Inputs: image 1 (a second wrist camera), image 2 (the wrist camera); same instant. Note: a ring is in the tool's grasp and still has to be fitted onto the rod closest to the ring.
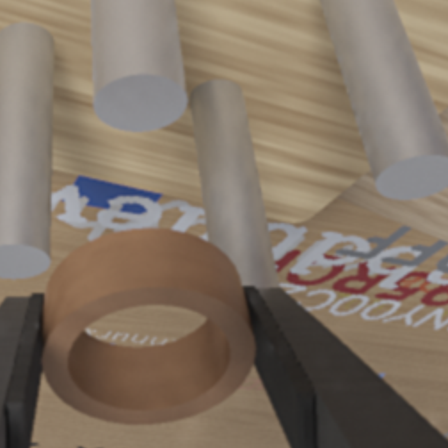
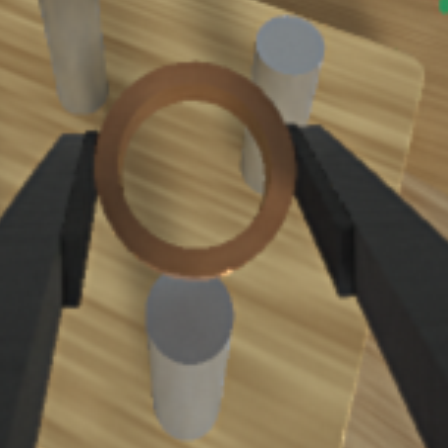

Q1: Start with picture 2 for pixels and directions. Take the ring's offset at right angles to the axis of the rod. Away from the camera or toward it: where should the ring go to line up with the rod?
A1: Toward it
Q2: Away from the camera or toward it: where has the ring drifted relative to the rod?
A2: Away from it
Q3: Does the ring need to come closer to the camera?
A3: Yes.
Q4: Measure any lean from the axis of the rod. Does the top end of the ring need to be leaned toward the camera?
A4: No
